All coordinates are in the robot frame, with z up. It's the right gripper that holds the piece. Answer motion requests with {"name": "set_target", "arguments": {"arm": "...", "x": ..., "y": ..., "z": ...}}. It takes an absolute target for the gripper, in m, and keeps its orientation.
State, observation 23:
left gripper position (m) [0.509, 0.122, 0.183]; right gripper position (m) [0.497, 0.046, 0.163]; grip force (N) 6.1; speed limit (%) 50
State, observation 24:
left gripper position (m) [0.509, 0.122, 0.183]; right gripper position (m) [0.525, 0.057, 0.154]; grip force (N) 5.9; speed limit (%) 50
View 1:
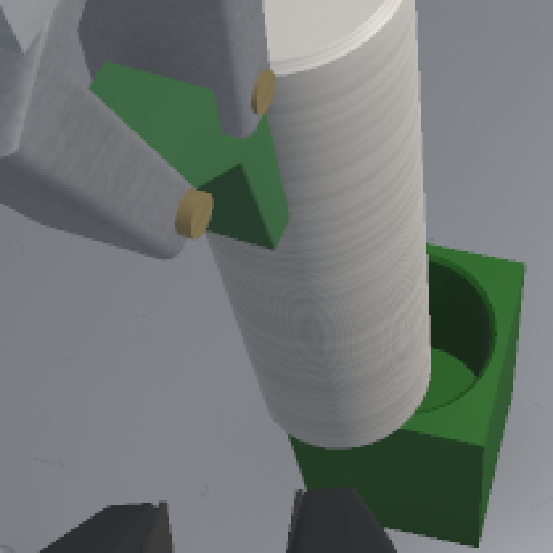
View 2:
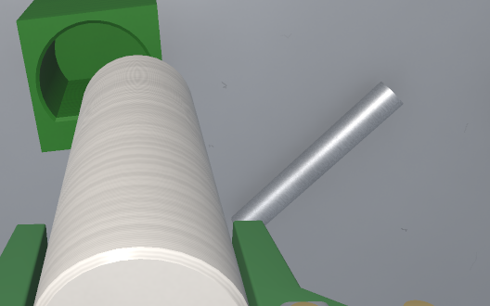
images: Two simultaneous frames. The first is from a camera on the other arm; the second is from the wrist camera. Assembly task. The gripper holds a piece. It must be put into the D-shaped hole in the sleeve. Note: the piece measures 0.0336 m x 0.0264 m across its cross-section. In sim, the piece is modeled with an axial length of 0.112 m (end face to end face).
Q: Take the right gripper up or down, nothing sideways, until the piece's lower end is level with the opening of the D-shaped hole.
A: {"name": "set_target", "arguments": {"arm": "right", "x": 0.525, "y": 0.057, "z": 0.152}}

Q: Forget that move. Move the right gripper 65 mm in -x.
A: {"name": "set_target", "arguments": {"arm": "right", "x": 0.460, "y": 0.057, "z": 0.154}}
